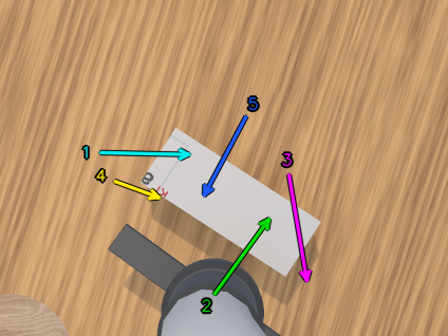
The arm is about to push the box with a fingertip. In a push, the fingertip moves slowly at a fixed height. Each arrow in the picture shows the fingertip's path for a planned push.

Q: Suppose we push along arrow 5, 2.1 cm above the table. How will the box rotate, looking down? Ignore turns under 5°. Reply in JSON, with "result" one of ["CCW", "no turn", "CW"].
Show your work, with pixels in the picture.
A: The push goes from (245, 116) to (204, 194).
In the picture, it goes mostly down.
The center of mass is at (230, 202).
The push's line passes left of the center of mass.
Pushing down, left of the center of mass, turns it counterclockwise.
Answer: {"result": "CCW"}
